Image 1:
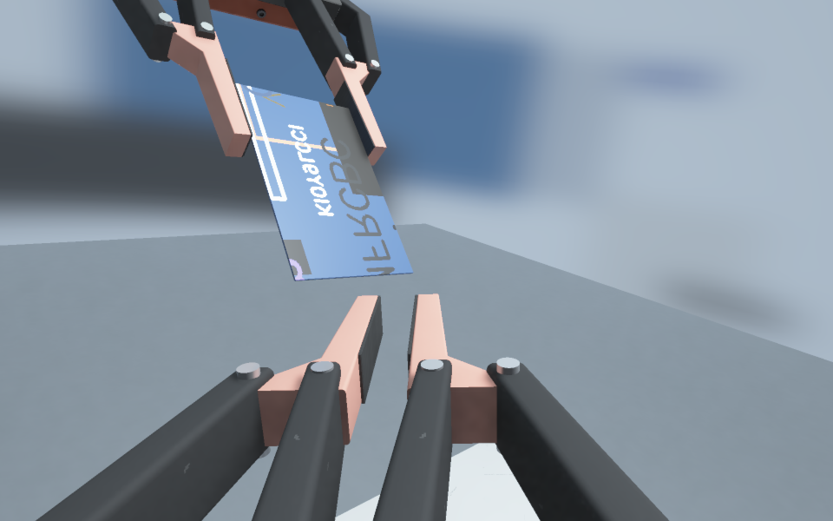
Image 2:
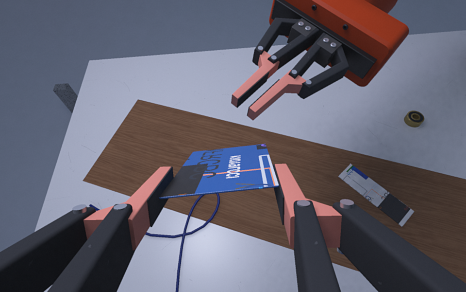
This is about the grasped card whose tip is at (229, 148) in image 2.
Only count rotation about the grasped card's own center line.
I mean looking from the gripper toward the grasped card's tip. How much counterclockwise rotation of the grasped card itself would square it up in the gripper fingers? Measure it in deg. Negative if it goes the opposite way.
-5
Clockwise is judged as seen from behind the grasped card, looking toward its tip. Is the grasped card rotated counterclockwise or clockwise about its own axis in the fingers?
Counterclockwise
